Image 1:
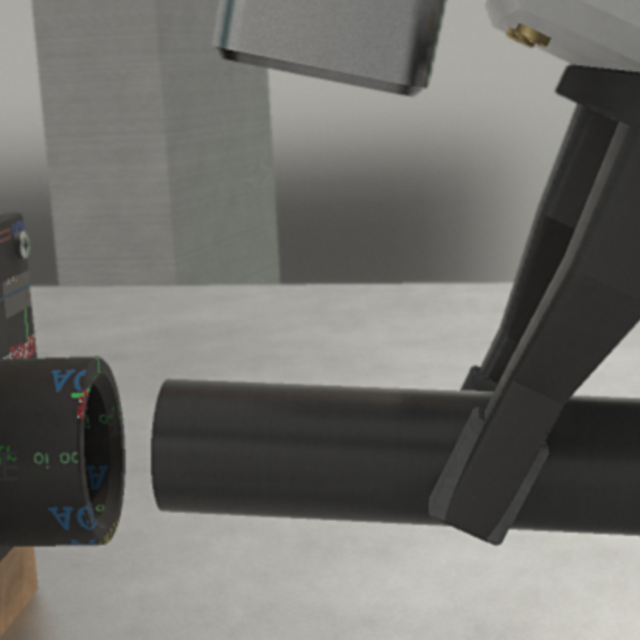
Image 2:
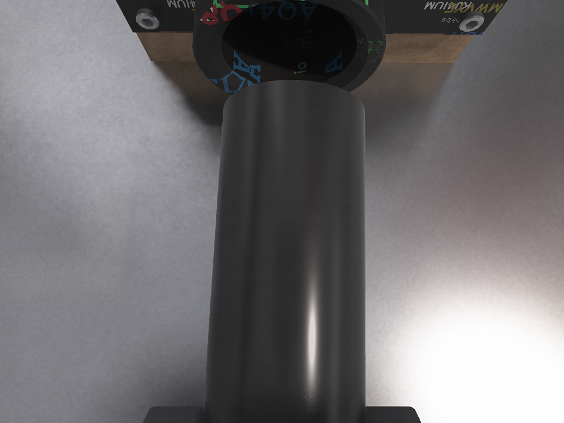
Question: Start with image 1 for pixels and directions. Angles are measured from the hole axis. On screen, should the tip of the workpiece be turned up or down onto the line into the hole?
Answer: down

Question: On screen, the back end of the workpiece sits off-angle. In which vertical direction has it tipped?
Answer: Down

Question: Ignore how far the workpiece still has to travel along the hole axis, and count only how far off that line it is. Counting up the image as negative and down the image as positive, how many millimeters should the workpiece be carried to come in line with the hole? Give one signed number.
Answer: +1 mm

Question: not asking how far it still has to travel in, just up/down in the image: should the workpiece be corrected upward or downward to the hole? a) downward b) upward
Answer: a
